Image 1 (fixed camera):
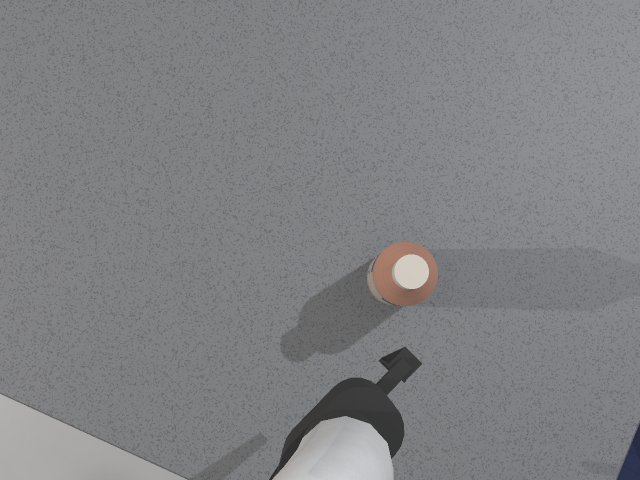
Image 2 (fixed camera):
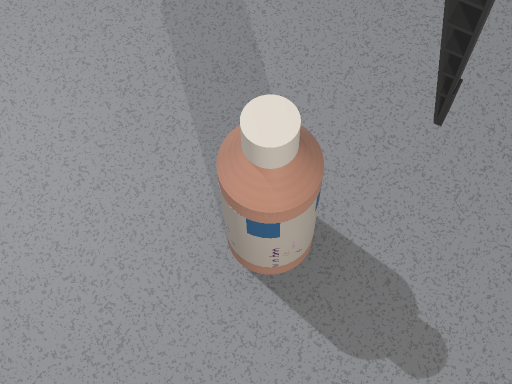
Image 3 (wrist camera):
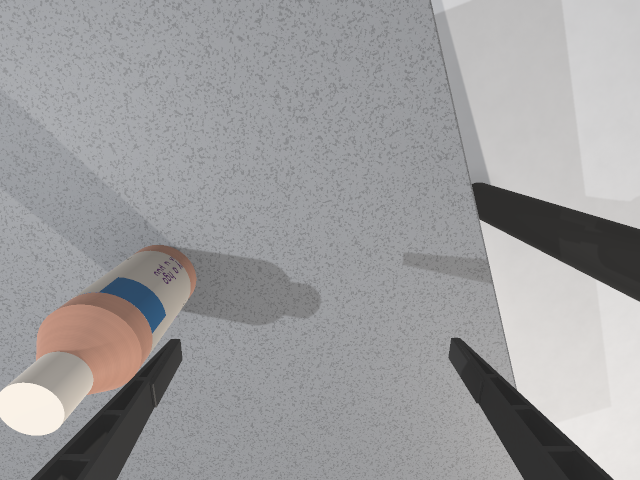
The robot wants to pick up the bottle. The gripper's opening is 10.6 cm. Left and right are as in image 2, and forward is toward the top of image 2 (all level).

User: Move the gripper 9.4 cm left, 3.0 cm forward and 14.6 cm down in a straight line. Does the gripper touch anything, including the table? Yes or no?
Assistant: Yes
